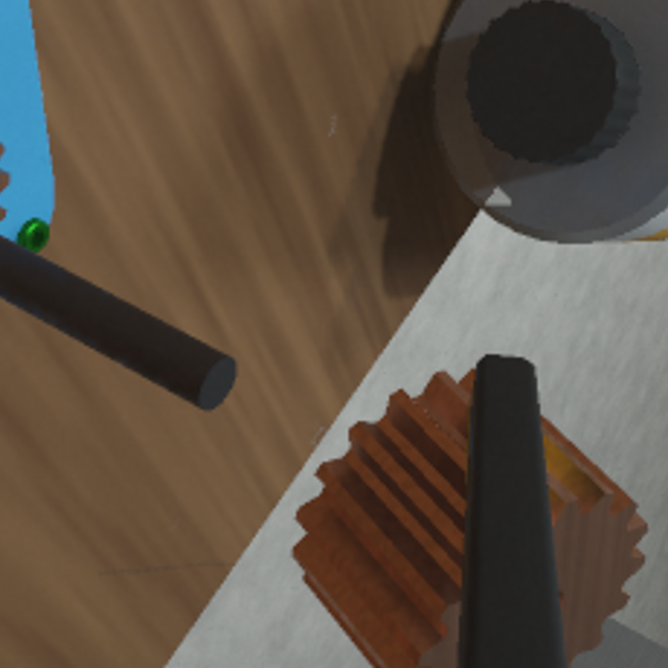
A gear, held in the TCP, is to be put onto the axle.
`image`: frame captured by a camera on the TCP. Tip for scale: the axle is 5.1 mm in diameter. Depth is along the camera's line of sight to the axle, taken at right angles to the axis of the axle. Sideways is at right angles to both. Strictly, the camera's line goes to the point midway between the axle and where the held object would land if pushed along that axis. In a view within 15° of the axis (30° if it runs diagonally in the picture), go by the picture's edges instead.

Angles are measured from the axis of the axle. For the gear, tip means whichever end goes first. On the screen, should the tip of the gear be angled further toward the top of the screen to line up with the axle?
No

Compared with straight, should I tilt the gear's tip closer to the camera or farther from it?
Closer to the camera.

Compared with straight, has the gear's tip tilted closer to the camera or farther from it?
Farther from the camera.
